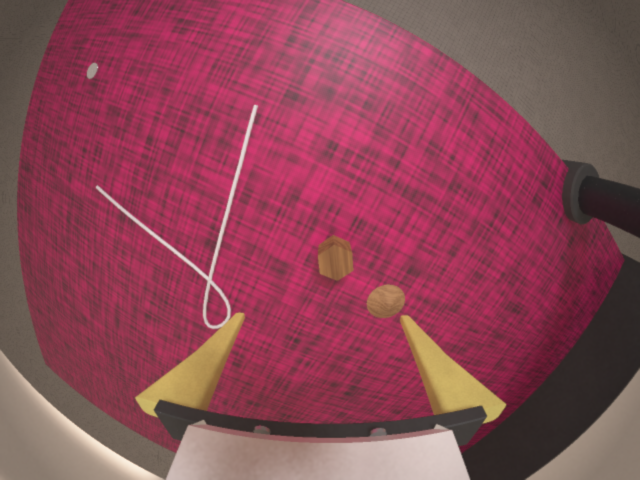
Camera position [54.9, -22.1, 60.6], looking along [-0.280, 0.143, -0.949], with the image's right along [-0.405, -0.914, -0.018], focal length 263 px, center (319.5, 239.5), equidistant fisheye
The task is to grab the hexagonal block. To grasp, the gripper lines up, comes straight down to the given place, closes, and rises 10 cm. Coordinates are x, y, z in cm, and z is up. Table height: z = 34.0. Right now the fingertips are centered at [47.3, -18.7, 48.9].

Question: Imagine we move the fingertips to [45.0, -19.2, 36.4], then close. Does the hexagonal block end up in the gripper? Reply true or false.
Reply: true

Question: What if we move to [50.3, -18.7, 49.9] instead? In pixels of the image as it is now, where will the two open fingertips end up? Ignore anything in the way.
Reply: [209, 278] and [388, 283]

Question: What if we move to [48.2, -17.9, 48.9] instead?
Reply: [225, 306] and [382, 311]

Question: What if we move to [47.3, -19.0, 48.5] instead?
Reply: [250, 310] and [403, 312]

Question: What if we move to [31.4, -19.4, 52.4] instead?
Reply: [355, 476] and [453, 462]
